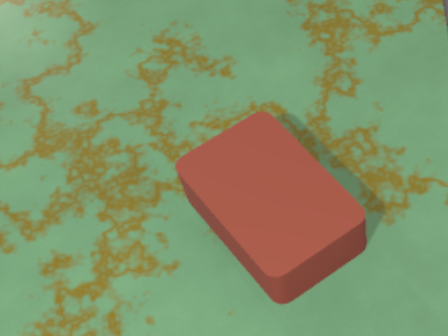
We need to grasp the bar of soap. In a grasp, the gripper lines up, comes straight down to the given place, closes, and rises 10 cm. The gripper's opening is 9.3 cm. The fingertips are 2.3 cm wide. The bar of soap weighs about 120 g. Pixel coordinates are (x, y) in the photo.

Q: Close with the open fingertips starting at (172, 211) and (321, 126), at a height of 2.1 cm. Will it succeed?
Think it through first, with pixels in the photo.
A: Way in: clear.
The fingers overlap it by 0.6 cm from their tips.
Width at the pads: 5.9 cm
Once gripped, the pads press on it head-on.
Weight: about 120 g
Center of mass: (271, 204), 2.2 cm horizontally from the middle of where it's gripped
The pads can hold that.
Answer: Yes
